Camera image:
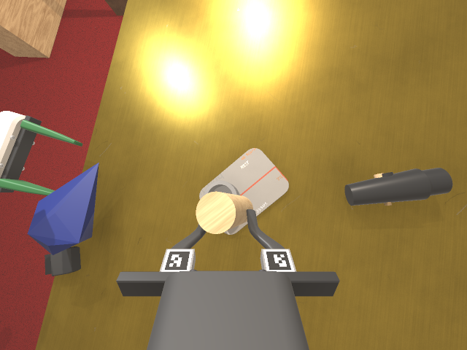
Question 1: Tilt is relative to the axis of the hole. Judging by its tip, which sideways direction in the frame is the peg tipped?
Right

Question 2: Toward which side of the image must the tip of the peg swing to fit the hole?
Left

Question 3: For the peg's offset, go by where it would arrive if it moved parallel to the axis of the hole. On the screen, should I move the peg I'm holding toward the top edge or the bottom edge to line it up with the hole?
top

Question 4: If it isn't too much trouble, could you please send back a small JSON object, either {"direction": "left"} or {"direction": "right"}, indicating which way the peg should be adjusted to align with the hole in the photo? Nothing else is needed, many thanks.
{"direction": "left"}

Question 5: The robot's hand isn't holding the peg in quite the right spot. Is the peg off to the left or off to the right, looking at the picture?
It's off to the right.
